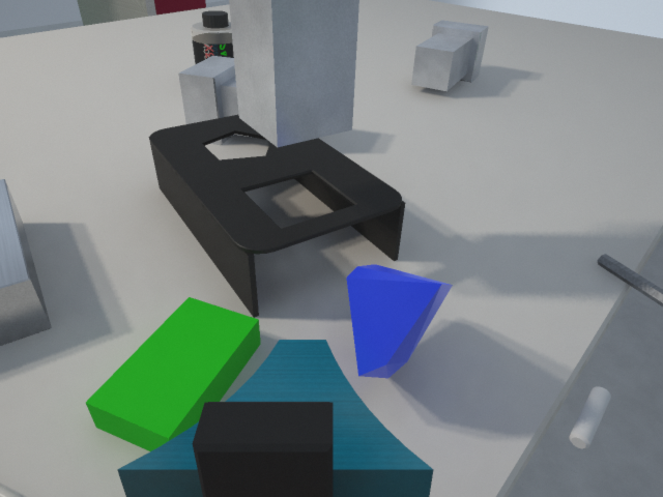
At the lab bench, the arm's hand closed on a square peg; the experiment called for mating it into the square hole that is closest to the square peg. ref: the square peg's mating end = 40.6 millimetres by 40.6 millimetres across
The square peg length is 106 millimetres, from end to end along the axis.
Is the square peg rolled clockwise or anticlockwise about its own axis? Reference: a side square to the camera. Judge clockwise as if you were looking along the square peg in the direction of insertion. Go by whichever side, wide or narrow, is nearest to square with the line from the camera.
anticlockwise
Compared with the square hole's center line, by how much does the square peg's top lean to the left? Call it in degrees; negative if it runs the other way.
0
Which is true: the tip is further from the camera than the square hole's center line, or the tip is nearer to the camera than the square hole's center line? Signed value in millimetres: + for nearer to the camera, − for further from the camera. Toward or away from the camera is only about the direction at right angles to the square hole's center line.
1.9
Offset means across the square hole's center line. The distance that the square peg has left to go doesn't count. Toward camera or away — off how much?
1.9 mm toward the camera.
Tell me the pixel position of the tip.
[294, 123]
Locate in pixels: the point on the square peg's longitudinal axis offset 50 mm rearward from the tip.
[292, 12]
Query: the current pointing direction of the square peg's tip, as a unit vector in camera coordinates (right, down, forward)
[-0.03, 0.81, 0.59]
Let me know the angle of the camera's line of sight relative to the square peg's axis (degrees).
68°
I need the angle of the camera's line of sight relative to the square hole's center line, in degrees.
60°
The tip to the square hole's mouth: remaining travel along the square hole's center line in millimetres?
41.9 mm
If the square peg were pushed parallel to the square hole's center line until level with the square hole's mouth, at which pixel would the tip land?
[295, 197]
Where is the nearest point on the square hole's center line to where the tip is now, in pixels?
[296, 122]
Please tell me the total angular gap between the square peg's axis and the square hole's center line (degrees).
0°
